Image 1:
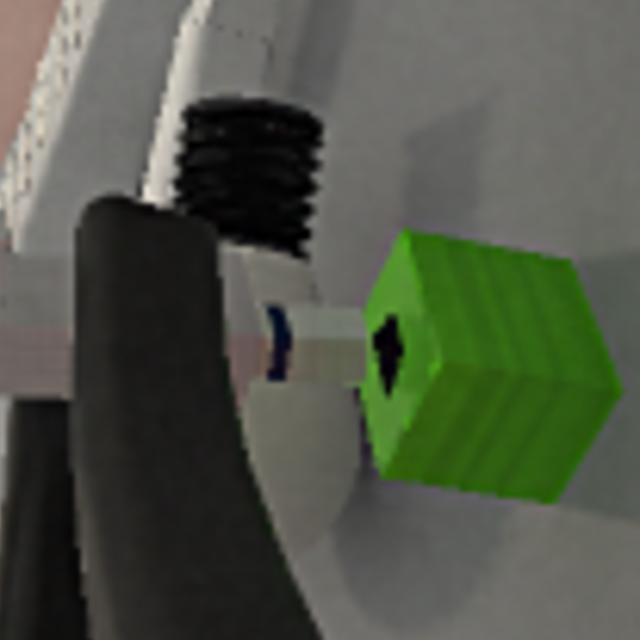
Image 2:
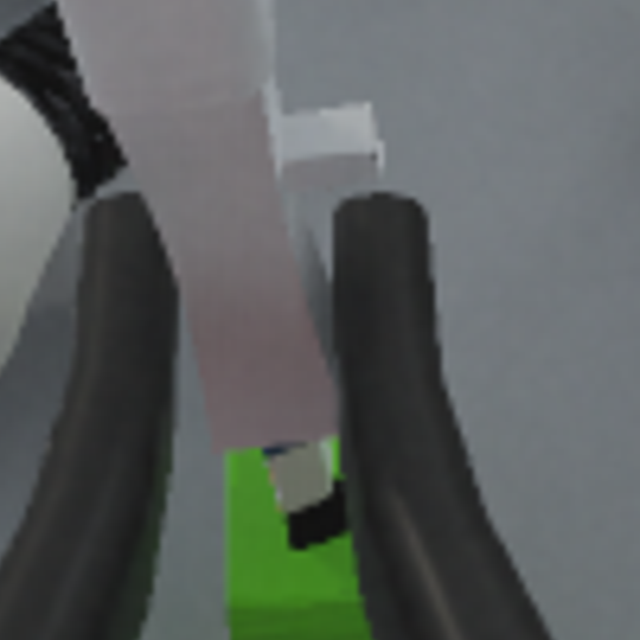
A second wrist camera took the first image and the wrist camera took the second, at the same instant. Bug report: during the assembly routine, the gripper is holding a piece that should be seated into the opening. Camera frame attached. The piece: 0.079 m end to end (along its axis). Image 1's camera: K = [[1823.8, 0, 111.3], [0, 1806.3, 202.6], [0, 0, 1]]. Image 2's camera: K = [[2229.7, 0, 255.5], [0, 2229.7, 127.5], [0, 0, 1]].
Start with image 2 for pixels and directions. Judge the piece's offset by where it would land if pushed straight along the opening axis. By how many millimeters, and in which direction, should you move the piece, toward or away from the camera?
1.5 mm toward the camera
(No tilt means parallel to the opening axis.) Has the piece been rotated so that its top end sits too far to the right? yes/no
no
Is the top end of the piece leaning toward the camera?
Yes
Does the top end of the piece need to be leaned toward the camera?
No
